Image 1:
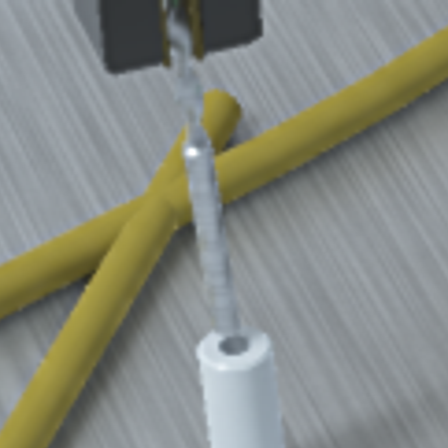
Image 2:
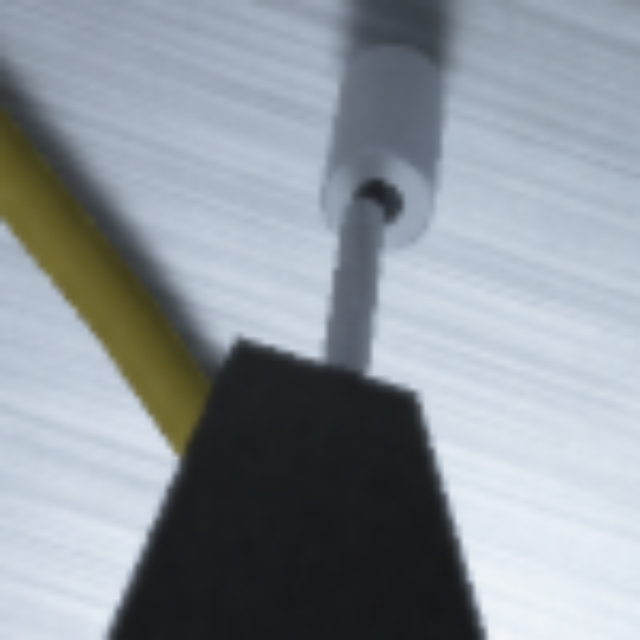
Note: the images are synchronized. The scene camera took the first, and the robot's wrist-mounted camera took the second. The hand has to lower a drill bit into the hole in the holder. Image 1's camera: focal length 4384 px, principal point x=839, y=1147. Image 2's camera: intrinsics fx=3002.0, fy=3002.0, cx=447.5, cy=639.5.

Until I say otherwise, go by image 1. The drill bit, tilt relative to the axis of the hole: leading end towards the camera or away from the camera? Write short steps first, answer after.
If it were straight, the drill bit would be seen about 54° from end-on
It's seen about 52° from end-on
Its rear end leans 54 - 52 = 2° towards the camera, so its leading end points away from the camera
So: Away
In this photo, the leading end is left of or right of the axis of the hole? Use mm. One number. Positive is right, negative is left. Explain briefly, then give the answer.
Leading end at x=227, y=329, hole at x=234, y=345
Gap along the axis ≈ 1.9 mm
Pushed straight in, it lands at x=228, y=342
Its miss has a component of 5.5 px left
Scale that way ≈ 9.07 px/mm
Offset = 5.5 / 9.07 = 0.6 mm
So: -0.6
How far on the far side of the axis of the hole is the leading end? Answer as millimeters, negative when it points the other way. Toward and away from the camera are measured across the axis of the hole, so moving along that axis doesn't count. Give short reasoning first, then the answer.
Image 1: leading end at x=227, y=329, hole at x=234, y=345
Image 2: leading end at x=363, y=216, hole at x=377, y=203
Let g be the gap along the axis, d the offset away from image 1's camera, and s the offset to the right in image 1
s ≈ -0.6 mm
In image 1 it looks 1.9 mm out along the axis: 0.81 g + 0.59 d = 1.9
In image 2 it looks -0.8 mm across the axis (right is positive): -0.92 d + 0.4 s = -0.8
Solving: g = 1.9 mm, d = 0.6 mm
So: 0.6
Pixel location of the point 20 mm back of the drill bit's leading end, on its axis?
x=202, y=180
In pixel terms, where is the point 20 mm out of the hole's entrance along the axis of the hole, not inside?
x=215, y=193
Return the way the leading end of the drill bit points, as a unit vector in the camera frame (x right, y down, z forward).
[0.03, 0.66, 0.75]
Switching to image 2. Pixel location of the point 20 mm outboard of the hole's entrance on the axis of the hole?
x=359, y=325
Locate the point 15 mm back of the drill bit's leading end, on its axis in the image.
x=351, y=315
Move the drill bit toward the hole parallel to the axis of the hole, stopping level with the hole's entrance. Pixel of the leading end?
x=365, y=205
